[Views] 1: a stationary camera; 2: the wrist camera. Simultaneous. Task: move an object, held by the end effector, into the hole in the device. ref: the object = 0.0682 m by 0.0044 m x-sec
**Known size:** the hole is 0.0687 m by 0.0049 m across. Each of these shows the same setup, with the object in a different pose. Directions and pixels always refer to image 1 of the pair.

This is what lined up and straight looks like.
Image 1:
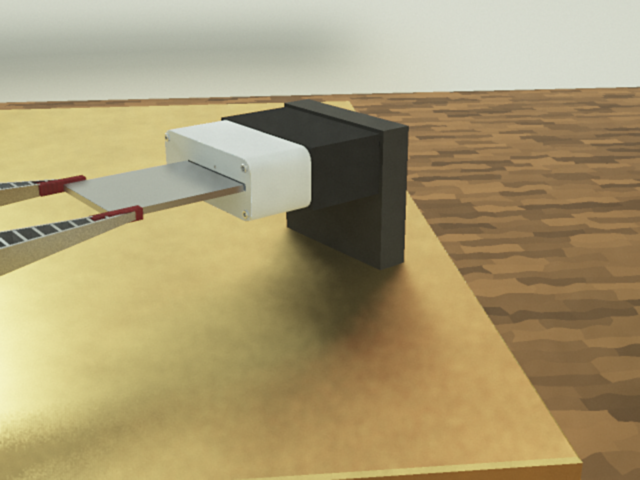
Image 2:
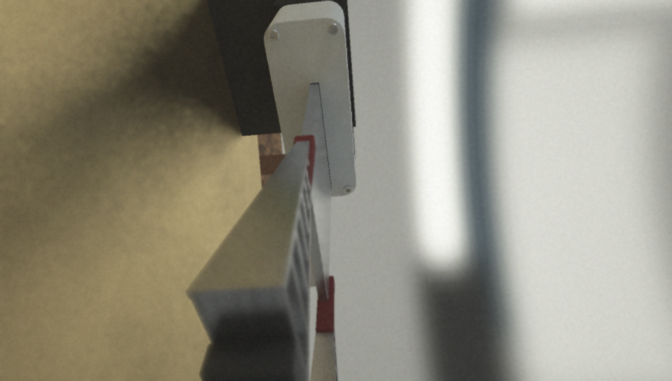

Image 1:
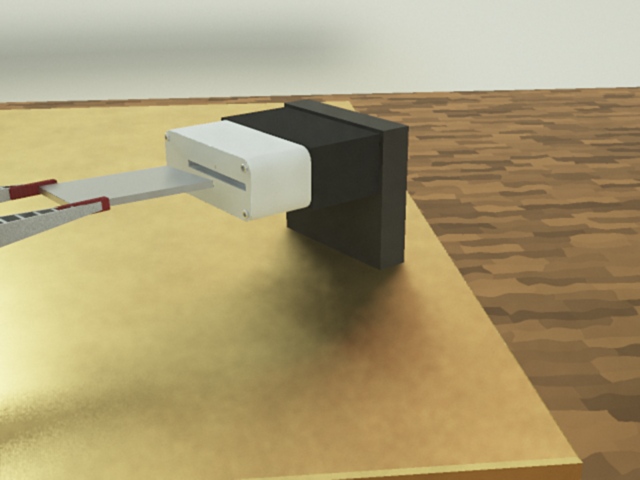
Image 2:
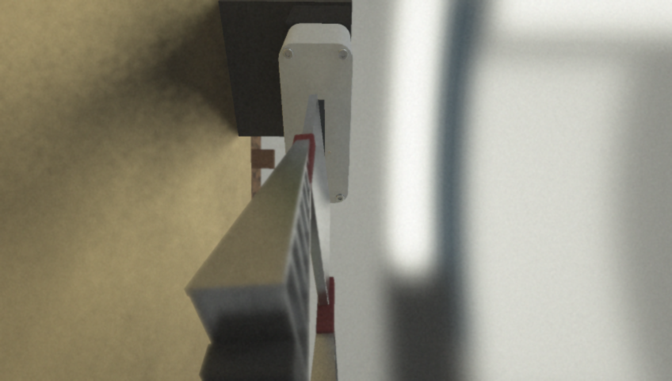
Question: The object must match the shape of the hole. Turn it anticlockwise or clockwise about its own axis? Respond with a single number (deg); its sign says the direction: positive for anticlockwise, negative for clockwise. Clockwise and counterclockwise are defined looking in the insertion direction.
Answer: -6

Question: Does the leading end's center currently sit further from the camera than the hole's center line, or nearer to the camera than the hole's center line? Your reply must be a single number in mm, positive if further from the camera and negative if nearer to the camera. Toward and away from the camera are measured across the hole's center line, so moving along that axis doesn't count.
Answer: 7.6

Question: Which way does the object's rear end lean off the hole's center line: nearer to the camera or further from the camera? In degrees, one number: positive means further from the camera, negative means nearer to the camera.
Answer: 4

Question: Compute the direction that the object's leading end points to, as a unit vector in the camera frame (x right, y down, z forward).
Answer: [0.84, -0.19, 0.51]

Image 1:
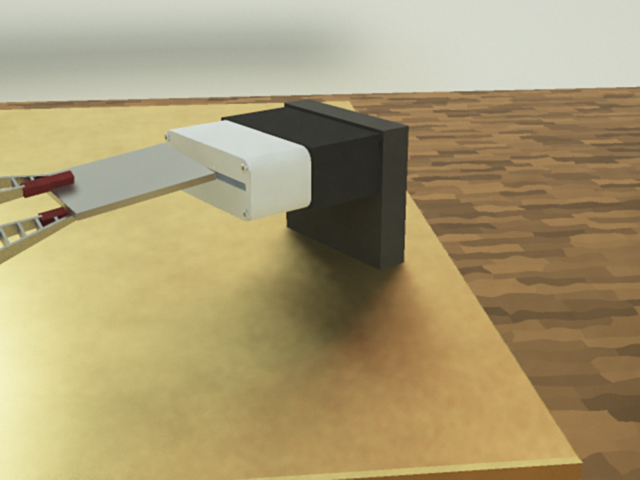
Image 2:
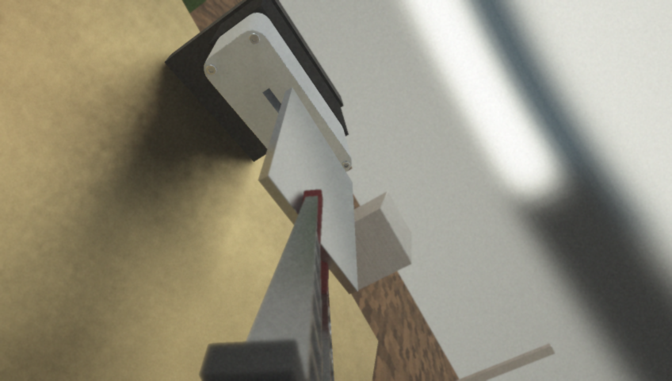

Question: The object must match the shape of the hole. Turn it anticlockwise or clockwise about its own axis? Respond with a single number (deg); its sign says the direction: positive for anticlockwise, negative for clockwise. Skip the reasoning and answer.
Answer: 3

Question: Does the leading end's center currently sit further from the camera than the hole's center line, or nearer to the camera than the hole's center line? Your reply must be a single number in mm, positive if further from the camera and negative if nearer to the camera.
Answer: -5.3

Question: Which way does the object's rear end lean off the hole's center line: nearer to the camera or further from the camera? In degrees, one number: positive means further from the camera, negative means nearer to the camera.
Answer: 5

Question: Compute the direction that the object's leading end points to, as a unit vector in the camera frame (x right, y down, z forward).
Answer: [0.82, -0.30, 0.49]

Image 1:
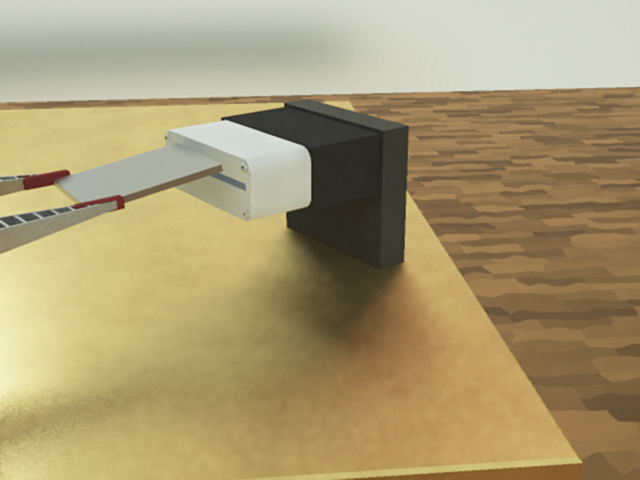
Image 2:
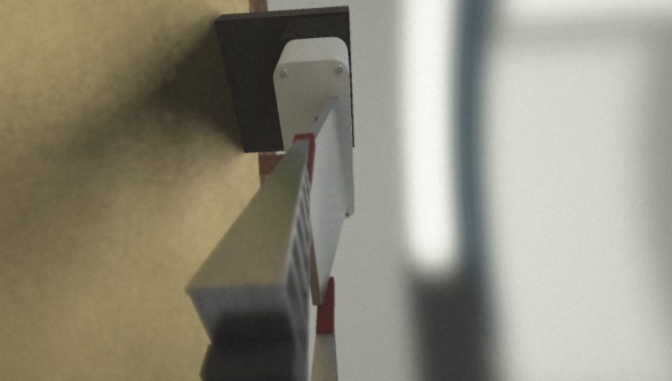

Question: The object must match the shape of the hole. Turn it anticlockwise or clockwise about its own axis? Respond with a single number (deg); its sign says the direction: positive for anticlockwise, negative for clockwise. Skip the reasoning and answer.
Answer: -2

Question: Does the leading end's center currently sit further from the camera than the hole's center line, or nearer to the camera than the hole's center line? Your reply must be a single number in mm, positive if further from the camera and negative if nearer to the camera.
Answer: 8.4

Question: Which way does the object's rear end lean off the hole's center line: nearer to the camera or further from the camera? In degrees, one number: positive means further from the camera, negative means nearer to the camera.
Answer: 8

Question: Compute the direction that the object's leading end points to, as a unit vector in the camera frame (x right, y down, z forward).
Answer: [0.84, -0.33, 0.44]

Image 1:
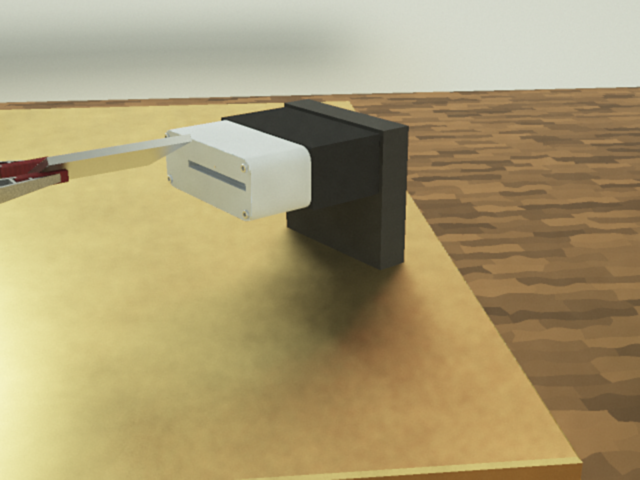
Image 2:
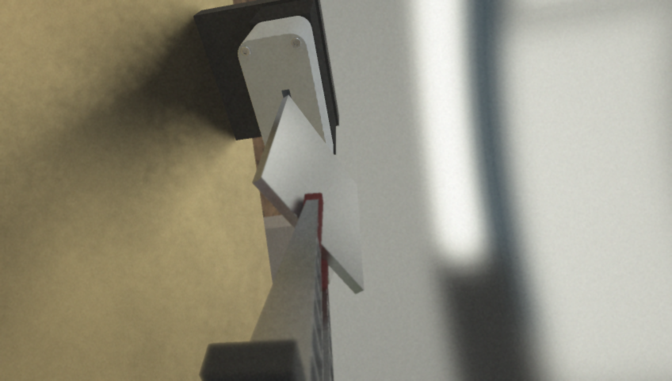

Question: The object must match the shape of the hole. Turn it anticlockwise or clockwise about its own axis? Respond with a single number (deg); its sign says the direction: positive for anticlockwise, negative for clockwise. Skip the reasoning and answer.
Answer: -25

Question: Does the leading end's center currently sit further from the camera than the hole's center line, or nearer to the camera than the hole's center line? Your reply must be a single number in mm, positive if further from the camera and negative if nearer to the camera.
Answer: 2.6

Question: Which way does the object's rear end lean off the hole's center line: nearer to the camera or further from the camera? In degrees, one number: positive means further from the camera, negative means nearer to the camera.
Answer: 2

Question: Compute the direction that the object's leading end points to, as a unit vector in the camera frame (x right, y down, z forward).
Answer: [0.81, -0.21, 0.55]

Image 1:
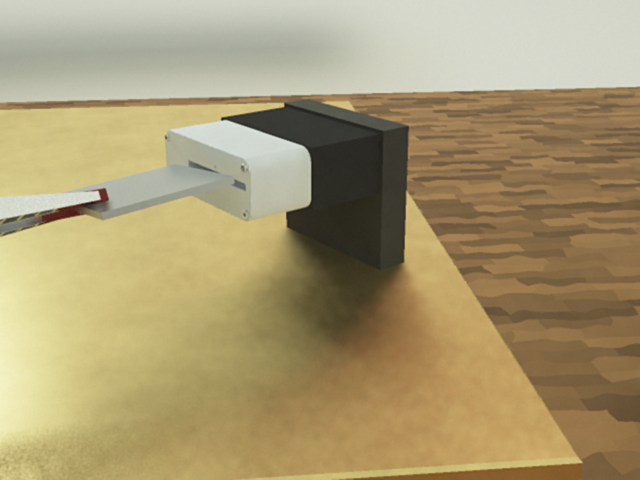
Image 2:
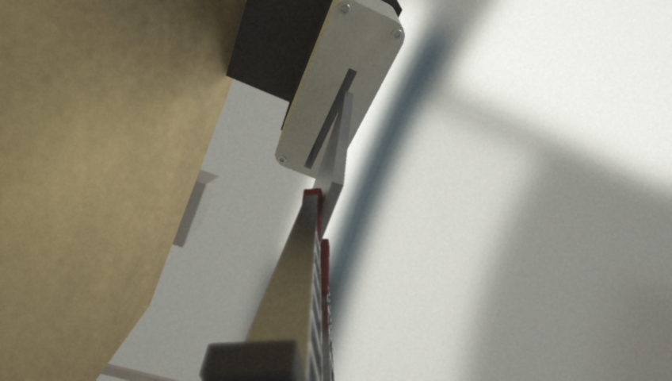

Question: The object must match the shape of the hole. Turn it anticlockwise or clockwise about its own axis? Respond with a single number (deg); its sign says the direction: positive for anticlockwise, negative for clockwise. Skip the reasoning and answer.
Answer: -6

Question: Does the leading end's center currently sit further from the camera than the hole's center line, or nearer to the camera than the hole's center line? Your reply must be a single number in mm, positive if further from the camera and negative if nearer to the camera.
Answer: -8.3

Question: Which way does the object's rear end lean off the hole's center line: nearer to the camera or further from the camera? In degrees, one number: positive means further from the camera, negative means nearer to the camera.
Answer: -1

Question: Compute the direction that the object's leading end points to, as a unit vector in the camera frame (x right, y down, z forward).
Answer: [0.77, -0.27, 0.58]
